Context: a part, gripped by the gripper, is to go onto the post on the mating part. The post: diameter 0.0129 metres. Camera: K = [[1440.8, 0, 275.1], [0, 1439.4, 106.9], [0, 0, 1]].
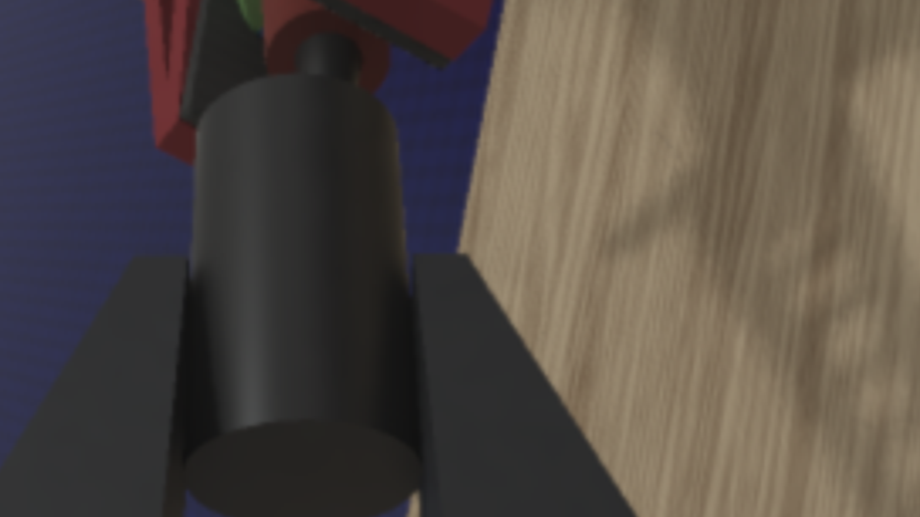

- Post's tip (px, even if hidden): (330,111)
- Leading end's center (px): (296,137)
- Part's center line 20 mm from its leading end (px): (300,337)
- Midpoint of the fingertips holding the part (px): (300,301)
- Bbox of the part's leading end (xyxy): [197, 71, 397, 197]
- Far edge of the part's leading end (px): (298,197)
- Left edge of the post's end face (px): (308,111)
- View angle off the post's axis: 37.1 deg
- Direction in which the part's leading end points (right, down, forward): [0.00, -0.76, 0.65]
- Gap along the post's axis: 4.4 mm
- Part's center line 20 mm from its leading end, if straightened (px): (297,301)
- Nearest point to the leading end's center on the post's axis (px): (331,141)
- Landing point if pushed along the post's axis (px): (296,107)

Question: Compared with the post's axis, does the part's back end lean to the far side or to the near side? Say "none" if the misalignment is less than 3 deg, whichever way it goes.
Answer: Far side

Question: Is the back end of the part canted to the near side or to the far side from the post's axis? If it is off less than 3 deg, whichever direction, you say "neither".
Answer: Far side

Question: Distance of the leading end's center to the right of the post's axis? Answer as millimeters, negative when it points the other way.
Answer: -3.0

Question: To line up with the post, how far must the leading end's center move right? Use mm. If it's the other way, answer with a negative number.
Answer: 3.0
